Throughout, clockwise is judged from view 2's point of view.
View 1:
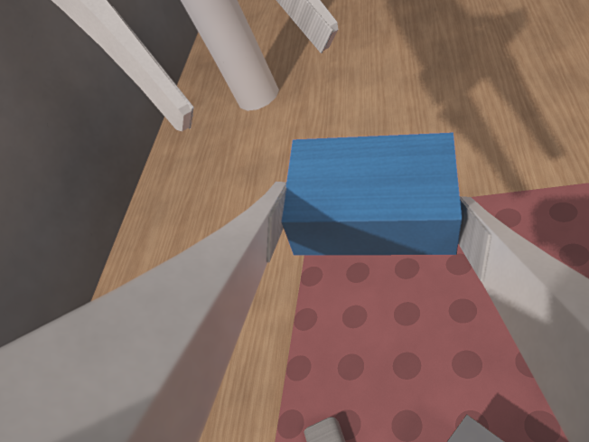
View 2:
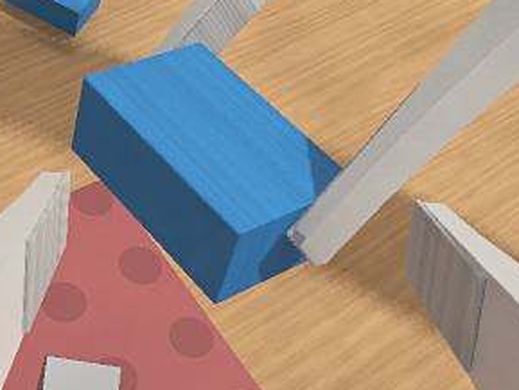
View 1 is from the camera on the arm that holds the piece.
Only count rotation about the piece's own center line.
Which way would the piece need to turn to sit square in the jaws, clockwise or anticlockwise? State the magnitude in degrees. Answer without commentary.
anticlockwise, 9.4°
